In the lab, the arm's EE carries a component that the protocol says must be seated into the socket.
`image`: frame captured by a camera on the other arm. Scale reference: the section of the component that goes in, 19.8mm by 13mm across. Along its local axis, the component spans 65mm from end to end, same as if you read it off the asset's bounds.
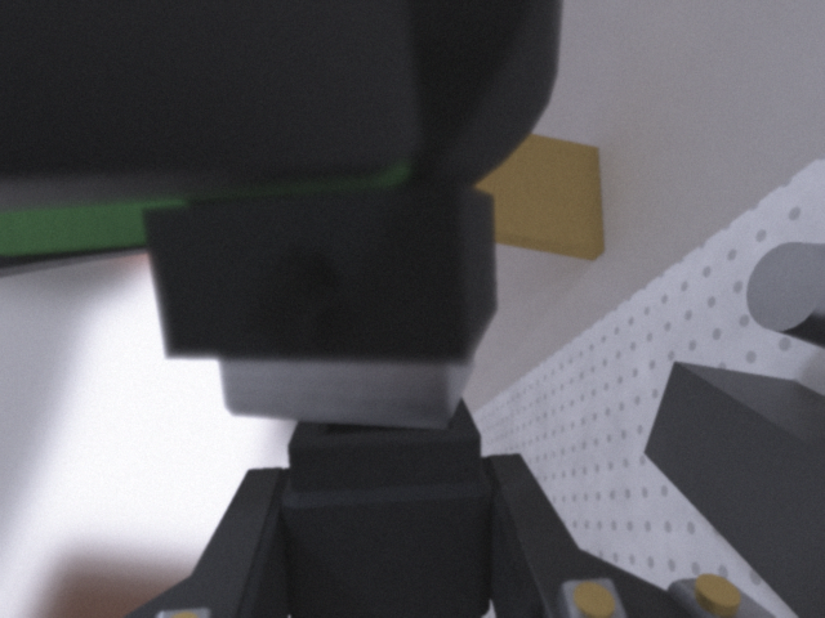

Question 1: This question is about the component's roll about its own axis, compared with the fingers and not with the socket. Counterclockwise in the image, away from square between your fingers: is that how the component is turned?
No
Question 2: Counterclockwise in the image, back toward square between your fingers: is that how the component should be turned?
Yes
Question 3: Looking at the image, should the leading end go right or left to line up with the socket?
Right
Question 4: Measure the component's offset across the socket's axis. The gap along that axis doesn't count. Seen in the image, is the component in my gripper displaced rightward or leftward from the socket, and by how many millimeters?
Leftward, 2.9 mm
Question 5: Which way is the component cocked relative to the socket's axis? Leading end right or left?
Right
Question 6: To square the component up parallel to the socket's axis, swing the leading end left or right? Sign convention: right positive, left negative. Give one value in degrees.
-2.1
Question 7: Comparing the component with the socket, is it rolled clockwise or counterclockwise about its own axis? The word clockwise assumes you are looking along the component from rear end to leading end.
Clockwise
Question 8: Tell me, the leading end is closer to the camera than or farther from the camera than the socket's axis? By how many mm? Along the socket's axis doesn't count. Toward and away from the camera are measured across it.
38.8 mm closer
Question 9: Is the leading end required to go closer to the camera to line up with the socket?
No
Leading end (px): [359, 395]
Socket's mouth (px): [384, 413]
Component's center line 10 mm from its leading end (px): [350, 289]
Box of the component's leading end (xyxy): [232, 372, 469, 428]
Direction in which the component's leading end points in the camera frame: [0.06, 0.98, 0.17]
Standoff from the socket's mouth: 17.4 mm
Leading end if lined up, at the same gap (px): [381, 318]
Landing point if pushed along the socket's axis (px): [367, 562]
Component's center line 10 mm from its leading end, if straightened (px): [355, 289]
